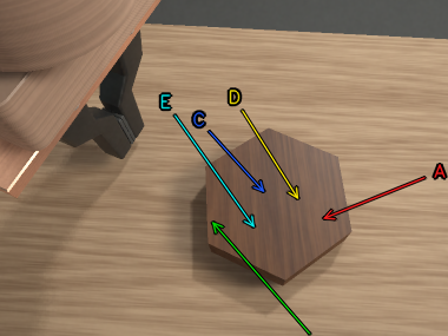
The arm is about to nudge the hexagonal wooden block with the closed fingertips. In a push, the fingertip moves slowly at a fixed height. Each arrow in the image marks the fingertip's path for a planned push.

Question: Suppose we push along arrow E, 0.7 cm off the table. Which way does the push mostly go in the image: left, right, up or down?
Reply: down

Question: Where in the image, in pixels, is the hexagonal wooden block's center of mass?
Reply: (275, 203)

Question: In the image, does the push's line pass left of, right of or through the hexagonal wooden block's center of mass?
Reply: Left of it

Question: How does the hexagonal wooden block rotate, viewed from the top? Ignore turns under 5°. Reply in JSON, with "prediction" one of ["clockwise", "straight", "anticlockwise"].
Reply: {"prediction": "anticlockwise"}
